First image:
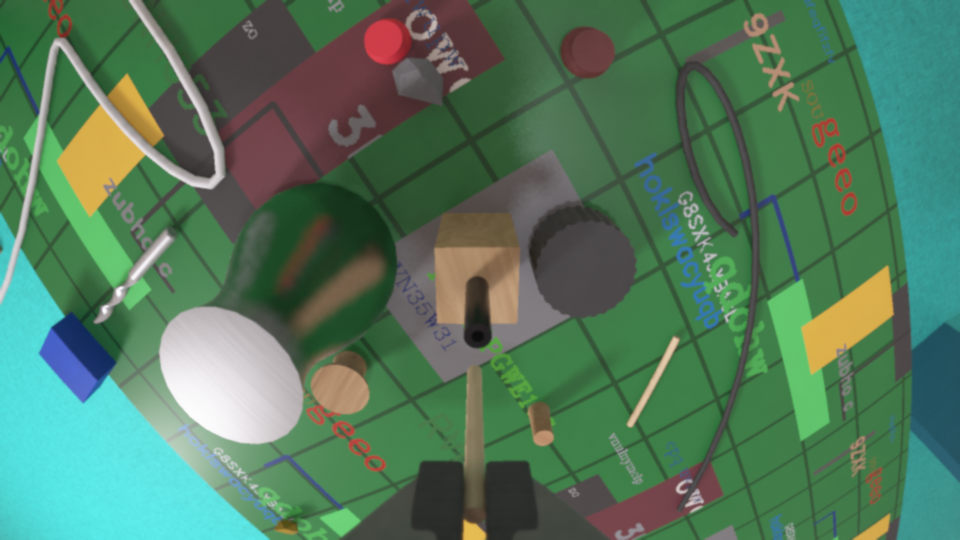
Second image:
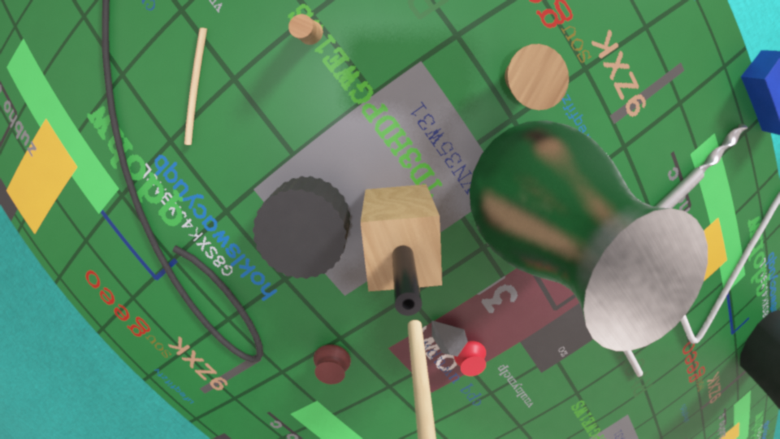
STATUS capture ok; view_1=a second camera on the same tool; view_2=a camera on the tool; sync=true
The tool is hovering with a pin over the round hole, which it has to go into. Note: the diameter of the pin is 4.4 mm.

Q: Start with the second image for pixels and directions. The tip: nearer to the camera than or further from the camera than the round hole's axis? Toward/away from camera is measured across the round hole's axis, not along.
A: Nearer
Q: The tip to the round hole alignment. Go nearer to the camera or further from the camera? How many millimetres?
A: Further, 2.8 mm
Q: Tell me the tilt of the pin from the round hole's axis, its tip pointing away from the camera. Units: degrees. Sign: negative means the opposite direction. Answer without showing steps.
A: -9
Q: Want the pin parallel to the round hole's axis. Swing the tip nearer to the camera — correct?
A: No
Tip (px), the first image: (474, 371)
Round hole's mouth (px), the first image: (477, 336)
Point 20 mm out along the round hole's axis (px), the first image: (478, 367)
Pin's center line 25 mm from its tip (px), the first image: (474, 408)
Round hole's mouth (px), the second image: (408, 304)
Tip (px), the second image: (414, 325)
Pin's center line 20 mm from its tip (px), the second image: (419, 373)
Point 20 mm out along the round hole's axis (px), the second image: (412, 336)
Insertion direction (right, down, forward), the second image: [-0.01, -0.33, 0.94]
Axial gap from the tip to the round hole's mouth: 17.7 mm
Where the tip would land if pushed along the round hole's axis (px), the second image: (411, 297)
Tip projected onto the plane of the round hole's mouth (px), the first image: (474, 343)
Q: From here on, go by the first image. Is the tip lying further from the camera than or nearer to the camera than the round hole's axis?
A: Further
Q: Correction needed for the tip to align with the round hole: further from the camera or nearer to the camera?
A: Nearer
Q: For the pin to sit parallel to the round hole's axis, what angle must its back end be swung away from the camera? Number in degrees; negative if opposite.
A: 9
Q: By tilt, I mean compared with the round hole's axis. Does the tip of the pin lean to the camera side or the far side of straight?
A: It leans to the far side, by 9°.
